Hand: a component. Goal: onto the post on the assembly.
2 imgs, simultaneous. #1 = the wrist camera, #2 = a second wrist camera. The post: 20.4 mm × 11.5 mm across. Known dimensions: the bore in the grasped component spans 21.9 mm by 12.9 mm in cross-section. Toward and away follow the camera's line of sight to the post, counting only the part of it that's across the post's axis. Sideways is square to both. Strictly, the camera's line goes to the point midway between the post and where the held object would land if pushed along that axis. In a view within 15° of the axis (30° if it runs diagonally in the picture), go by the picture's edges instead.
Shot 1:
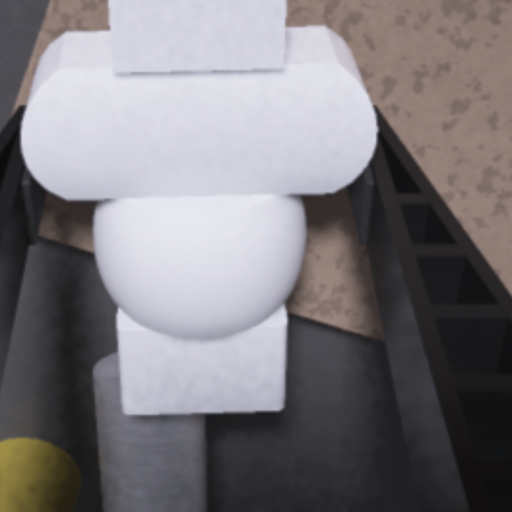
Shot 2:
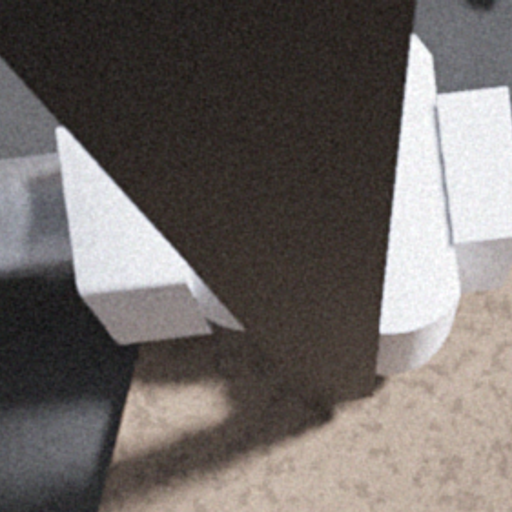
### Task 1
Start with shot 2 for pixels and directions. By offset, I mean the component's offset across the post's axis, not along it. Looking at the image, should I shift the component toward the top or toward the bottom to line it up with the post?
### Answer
Shift it toward the top of the image.
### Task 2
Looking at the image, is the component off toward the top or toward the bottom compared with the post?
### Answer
It's off toward the bottom of the image.
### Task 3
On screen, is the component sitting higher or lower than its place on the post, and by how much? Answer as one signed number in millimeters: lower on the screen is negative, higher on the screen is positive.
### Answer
-5.1 mm
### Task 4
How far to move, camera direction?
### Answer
9.2 mm away from the camera.
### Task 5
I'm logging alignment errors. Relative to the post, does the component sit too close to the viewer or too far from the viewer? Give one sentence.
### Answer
It sits too close to the viewer.
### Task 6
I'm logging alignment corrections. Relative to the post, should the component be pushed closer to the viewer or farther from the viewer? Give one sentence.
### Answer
It should be pushed farther from the viewer.
